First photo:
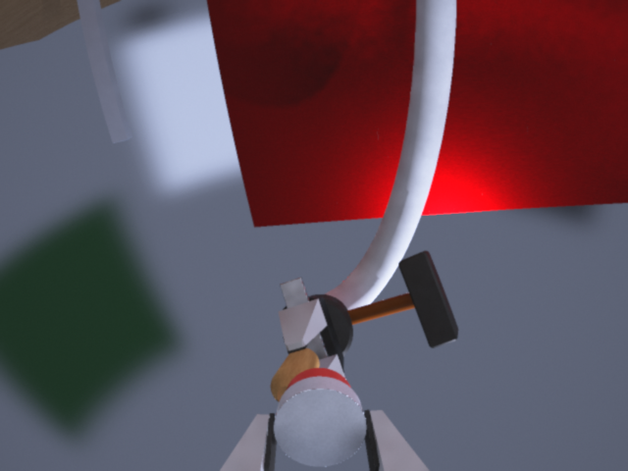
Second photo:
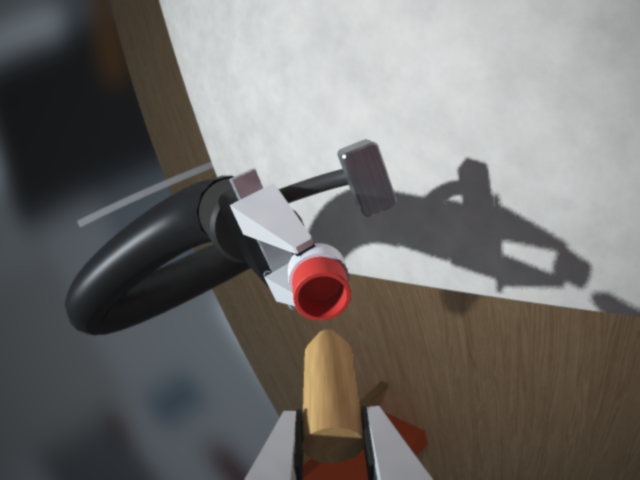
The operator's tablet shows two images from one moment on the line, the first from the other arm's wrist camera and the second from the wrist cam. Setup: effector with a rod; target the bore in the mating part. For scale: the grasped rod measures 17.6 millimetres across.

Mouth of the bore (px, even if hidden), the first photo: (319, 398)
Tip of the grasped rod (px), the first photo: (287, 396)
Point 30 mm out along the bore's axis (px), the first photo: (318, 371)
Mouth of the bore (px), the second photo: (322, 297)
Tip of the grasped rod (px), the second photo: (327, 337)
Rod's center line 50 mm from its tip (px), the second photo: (332, 437)
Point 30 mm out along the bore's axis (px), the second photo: (331, 345)
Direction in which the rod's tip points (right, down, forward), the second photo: [-0.03, -0.36, 0.93]
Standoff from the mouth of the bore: 10.7 mm
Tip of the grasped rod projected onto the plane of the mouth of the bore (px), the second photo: (324, 321)
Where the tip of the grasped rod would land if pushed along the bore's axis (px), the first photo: (285, 407)
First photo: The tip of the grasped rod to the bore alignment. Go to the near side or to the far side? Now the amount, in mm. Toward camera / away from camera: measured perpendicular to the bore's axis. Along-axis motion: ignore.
Near side, 4.6 mm
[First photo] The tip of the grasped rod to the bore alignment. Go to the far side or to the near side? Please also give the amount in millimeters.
Near side, 4.6 mm
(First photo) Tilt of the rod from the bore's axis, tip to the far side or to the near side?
Near side
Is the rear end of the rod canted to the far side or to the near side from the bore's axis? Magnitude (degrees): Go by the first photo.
Far side, 3°
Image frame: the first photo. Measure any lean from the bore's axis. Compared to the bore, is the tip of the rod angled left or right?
Left.
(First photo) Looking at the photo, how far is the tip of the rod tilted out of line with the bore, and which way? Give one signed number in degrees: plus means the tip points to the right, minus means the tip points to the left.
-5°
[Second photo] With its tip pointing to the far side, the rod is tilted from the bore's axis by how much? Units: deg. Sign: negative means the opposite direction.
4
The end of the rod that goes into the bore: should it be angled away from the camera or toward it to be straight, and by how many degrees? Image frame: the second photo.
Toward the camera, 4°
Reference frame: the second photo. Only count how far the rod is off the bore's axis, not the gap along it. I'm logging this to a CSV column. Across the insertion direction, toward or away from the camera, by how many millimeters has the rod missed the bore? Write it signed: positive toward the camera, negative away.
-12.3
